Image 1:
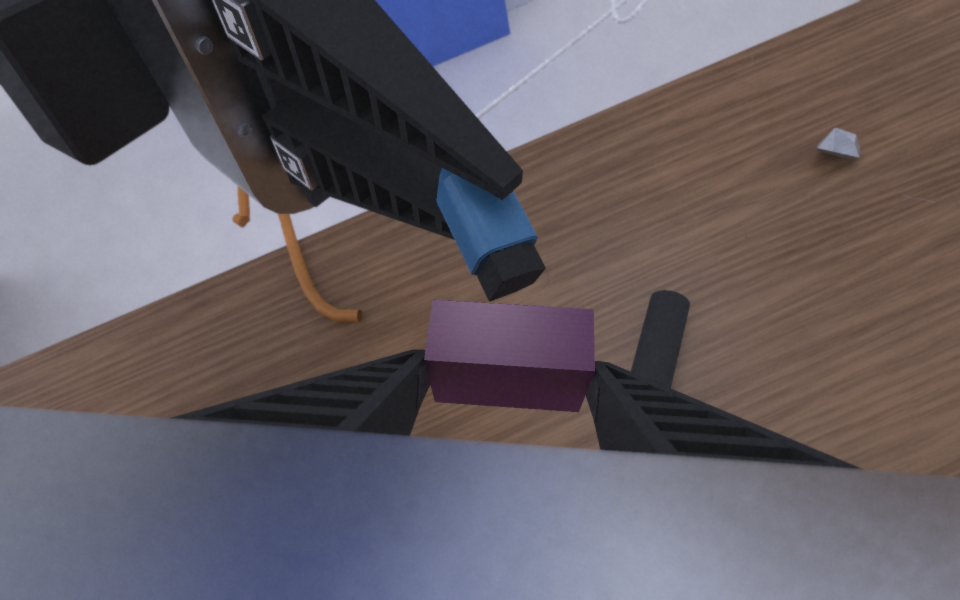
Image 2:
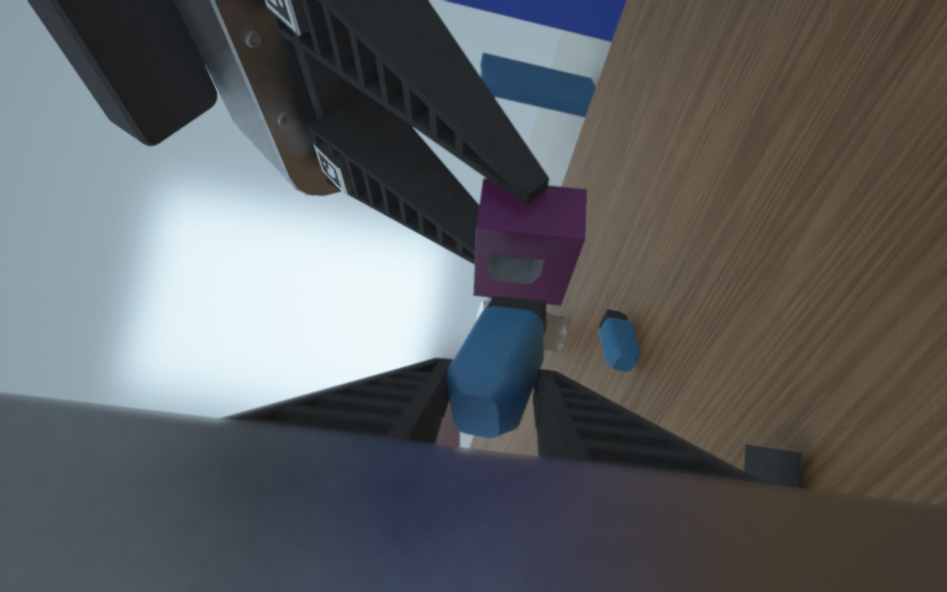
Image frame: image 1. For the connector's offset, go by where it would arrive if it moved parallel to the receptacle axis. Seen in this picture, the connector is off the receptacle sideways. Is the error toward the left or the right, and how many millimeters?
Toward the right, 1 mm

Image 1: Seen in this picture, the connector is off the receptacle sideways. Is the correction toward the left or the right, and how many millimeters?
Toward the left, 1 mm

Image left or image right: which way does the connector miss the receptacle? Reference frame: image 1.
Image right

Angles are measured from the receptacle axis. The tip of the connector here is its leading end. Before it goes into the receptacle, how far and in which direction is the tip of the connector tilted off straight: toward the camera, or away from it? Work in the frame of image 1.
16° away from the camera

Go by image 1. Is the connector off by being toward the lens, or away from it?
Away from the lens, 3 mm.

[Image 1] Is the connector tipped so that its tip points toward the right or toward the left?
Its tip points toward the right.
